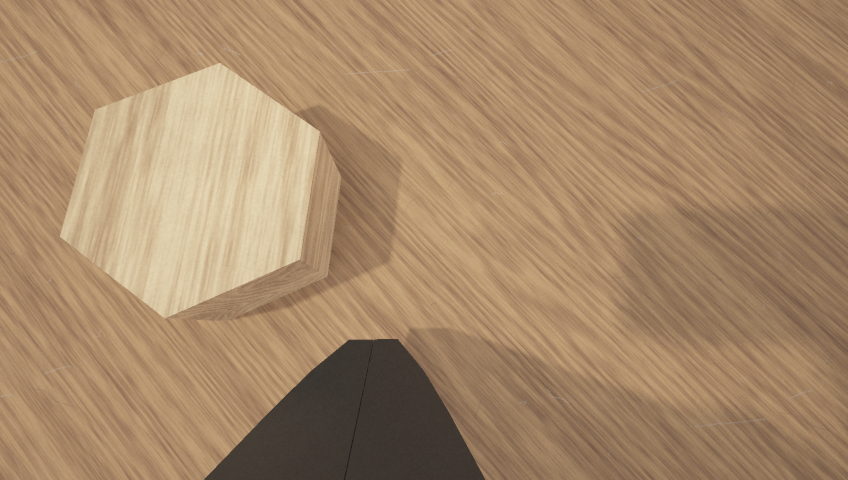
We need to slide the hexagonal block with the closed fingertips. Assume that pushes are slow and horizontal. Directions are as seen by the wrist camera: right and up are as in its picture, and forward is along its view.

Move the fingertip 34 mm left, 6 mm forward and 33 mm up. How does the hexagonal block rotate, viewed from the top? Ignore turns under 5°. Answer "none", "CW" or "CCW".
none
